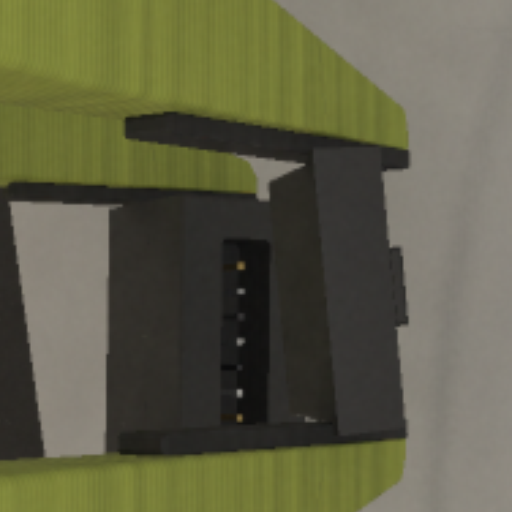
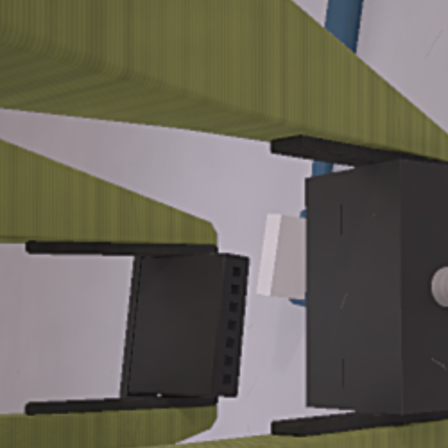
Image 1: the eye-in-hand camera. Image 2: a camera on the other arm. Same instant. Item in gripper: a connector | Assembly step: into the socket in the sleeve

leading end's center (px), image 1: (305, 295)
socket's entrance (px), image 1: (245, 341)
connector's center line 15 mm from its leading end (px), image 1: (339, 292)
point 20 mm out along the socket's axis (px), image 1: (322, 340)
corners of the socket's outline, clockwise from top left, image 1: (222, 237), (270, 239), (268, 444), (219, 446)
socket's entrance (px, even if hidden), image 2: (350, 292)
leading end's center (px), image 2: (231, 325)
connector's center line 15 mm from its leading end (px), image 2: (171, 325)
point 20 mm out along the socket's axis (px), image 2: (282, 297)
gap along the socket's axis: 26.9 mm
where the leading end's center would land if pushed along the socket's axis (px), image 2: (319, 322)
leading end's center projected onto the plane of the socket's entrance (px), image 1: (202, 302)
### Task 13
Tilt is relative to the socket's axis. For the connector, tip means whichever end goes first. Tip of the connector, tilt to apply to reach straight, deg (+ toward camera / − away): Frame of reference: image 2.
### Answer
13°
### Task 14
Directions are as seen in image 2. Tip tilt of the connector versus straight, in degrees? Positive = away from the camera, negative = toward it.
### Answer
+13°
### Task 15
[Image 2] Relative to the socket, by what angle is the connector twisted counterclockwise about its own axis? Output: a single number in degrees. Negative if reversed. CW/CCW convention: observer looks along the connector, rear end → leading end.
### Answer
6
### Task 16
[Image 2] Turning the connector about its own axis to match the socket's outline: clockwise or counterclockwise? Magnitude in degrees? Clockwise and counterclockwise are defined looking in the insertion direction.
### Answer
clockwise, 6 degrees
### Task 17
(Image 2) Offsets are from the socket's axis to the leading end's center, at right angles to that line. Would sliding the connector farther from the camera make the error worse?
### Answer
No
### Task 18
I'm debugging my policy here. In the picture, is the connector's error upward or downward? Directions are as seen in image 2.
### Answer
Downward
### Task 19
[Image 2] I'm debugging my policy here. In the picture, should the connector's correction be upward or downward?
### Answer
Upward
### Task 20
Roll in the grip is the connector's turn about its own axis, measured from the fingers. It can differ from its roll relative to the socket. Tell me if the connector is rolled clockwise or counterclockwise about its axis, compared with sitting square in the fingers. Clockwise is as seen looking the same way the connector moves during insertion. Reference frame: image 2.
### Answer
counterclockwise
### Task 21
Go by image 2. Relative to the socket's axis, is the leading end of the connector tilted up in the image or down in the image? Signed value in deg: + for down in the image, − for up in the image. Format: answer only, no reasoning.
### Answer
1
